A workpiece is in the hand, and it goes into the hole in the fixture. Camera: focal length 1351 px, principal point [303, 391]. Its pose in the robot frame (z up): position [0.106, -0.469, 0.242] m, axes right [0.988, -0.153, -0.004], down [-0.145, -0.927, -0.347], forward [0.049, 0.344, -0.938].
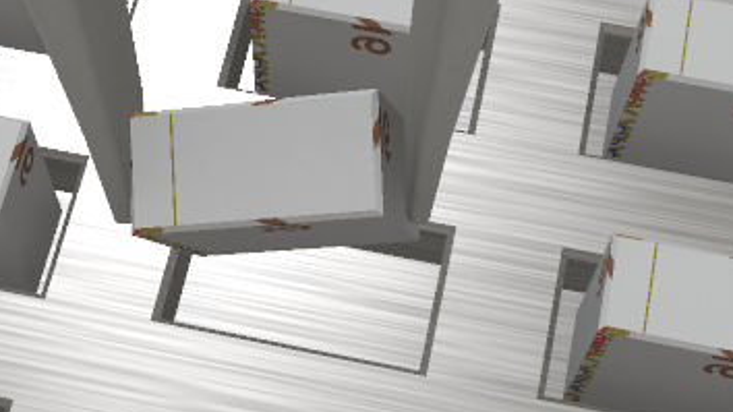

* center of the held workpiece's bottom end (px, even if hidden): [307, 195]
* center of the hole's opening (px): [305, 273]
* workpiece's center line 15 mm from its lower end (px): [269, 174]
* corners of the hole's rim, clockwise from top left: [196, 182], [447, 231], [420, 368], [159, 315]
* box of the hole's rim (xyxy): [159, 182, 447, 368]
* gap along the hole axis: 0.0112 m
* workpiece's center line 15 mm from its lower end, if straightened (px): [306, 120]
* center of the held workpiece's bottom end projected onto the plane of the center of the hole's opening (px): [307, 243]
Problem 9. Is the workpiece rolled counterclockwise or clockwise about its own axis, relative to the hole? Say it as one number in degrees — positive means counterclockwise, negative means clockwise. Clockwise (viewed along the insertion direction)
12
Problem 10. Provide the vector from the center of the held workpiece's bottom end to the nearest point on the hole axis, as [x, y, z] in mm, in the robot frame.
[-0.8, -3.7, 0.0]
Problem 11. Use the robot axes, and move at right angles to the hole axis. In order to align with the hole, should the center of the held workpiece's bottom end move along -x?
yes
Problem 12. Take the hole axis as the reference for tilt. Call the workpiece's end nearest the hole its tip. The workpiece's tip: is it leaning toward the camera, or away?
away
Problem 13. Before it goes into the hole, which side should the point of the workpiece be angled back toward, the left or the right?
It should be angled back toward the left.
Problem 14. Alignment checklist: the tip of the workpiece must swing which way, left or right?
left
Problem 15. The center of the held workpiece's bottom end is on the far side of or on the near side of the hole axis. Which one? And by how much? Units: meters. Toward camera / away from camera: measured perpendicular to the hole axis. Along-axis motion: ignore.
0.0038 m to the far side
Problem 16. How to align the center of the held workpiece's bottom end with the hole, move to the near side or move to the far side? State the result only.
near side
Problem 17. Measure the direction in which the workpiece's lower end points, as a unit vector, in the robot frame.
[0.29, 0.30, -0.91]
